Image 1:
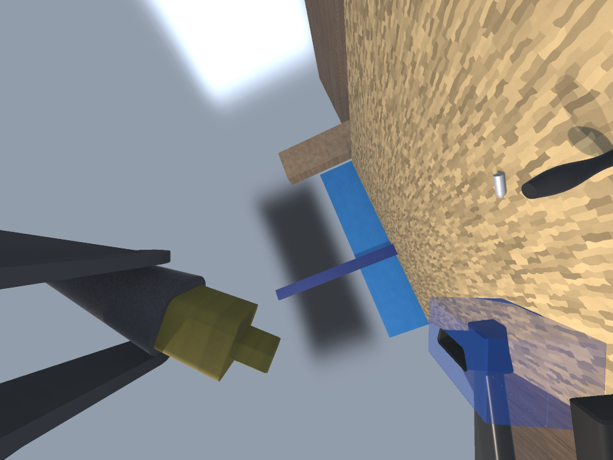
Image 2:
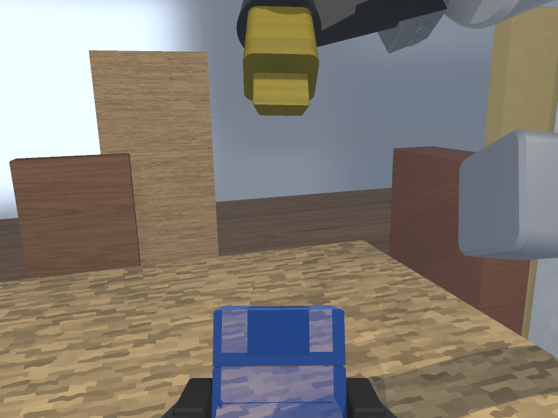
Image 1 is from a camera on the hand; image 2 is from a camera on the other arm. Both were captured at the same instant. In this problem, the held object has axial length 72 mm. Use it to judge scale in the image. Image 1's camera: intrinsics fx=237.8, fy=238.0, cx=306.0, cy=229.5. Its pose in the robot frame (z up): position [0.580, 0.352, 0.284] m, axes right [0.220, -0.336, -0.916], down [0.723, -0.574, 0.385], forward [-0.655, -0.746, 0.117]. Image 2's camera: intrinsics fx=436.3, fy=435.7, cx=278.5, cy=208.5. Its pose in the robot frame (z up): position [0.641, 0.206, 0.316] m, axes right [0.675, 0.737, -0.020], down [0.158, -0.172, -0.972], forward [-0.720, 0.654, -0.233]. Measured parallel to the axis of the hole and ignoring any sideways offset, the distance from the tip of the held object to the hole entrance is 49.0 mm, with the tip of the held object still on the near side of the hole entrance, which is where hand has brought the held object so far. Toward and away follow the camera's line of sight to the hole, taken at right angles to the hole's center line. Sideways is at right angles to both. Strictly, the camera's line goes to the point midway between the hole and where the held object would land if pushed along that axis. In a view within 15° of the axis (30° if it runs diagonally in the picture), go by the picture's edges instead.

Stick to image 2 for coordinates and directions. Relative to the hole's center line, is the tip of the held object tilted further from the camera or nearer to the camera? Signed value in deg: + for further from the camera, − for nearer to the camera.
-20

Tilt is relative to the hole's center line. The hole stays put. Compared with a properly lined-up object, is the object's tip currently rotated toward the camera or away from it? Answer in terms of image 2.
The tip is rotated 20° toward the camera.

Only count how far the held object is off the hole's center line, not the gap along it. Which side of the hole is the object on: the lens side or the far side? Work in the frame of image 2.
the lens side

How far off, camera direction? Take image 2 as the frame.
4 mm too close to the camera.

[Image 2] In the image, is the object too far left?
No

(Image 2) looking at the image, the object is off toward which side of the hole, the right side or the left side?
the right side

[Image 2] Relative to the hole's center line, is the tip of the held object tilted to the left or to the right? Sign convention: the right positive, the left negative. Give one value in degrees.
+1

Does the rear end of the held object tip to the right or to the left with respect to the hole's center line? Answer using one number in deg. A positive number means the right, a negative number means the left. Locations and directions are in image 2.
-1
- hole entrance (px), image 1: (450, 346)
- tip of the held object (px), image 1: (275, 353)
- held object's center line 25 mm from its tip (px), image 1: (197, 320)
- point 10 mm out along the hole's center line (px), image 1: (413, 344)
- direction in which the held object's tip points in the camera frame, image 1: [0.93, 0.35, -0.07]
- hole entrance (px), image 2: (278, 307)
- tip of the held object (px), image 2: (281, 110)
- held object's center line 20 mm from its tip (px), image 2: (279, 55)
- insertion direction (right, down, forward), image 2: [0.00, 0.99, -0.17]
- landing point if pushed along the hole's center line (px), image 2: (282, 308)
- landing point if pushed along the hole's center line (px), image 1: (451, 361)

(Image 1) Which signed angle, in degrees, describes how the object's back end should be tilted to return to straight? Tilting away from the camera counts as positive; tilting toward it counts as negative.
+10°

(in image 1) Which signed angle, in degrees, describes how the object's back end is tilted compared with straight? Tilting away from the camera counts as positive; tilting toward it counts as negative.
-10°

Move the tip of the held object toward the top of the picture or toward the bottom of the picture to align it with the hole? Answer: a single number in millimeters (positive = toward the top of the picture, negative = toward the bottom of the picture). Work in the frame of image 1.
+4

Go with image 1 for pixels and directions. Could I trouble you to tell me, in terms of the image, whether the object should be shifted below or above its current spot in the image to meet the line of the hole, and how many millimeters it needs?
Above, 4 mm
